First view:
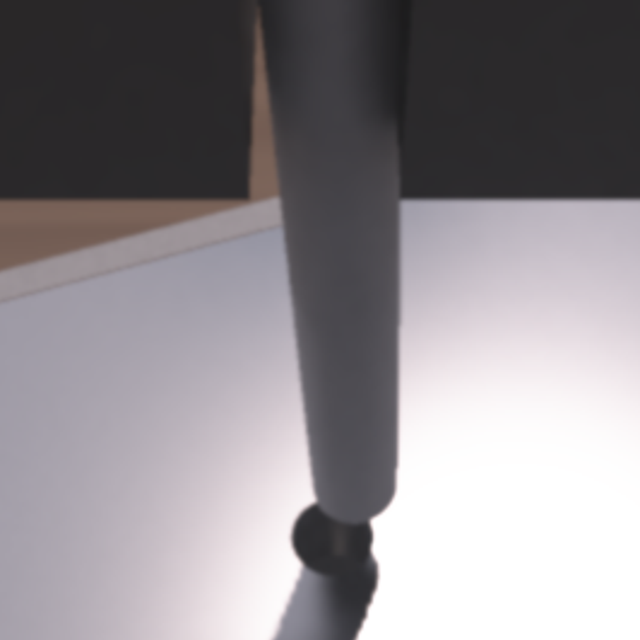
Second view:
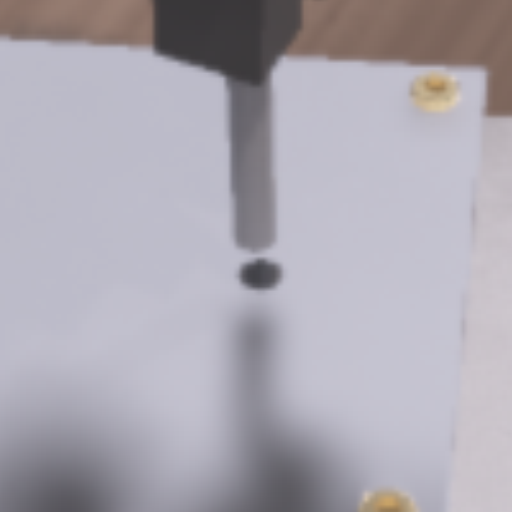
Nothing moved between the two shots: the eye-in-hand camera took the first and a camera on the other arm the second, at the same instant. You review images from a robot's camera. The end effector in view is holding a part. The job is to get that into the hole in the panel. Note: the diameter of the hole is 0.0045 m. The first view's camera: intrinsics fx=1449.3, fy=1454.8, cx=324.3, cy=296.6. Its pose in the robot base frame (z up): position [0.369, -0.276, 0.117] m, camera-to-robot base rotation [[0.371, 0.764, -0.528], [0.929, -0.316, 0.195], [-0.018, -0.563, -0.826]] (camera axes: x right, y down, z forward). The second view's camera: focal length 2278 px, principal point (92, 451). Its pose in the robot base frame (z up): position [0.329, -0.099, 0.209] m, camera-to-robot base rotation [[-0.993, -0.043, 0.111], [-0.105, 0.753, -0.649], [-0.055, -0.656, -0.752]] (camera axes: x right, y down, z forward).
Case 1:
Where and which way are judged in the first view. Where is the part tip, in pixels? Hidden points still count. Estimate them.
(355, 488)

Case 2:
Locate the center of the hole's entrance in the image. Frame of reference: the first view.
(332, 536)

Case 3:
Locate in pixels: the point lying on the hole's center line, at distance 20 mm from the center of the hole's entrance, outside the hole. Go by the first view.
(326, 330)

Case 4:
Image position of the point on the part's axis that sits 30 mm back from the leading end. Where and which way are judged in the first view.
(335, 97)

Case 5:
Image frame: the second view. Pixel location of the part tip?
(255, 242)

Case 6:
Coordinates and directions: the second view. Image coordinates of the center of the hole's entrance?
(260, 274)

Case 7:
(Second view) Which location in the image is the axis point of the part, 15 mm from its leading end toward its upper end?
(250, 124)

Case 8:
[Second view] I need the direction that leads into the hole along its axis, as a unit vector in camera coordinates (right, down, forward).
[0.06, 0.66, 0.75]

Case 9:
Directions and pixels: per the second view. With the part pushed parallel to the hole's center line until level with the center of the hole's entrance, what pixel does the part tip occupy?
(255, 282)

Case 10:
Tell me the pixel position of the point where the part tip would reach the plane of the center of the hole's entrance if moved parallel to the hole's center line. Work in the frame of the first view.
(355, 536)

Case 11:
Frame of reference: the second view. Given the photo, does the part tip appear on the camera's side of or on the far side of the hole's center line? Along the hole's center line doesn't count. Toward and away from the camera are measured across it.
camera's side

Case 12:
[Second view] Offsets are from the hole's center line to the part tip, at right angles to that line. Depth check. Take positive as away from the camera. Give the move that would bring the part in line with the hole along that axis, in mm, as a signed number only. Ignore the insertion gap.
+1.1

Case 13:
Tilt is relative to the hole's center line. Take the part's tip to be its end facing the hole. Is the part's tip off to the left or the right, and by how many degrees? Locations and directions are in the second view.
The right, 2°

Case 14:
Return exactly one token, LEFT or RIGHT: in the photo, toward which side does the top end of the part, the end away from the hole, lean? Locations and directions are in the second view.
LEFT

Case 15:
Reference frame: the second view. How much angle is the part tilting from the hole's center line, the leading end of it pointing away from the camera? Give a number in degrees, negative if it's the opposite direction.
-2
